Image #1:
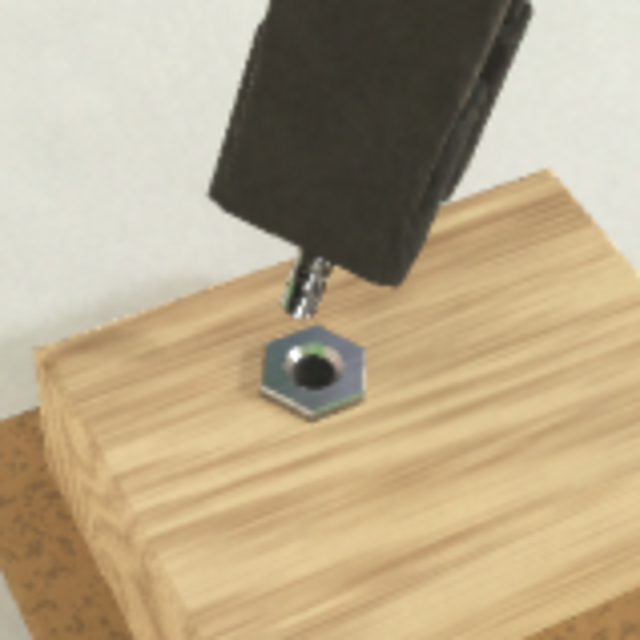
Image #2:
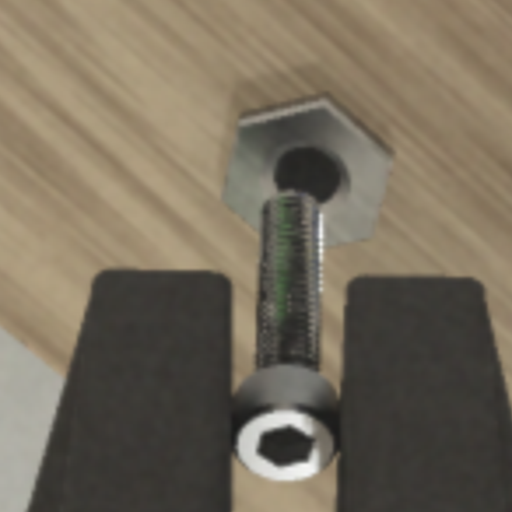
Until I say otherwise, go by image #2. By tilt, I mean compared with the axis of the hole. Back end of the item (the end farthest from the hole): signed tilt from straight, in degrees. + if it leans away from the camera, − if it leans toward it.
9°
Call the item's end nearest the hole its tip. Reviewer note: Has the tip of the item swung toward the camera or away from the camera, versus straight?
The tip has swung 9° toward the camera.
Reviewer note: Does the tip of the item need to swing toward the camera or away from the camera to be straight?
The tip needs to swing 9° away from the camera.
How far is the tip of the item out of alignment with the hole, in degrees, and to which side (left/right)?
9 degrees, left
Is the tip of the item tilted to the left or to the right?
The tip is tilted to the left.
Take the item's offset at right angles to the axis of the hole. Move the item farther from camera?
Yes
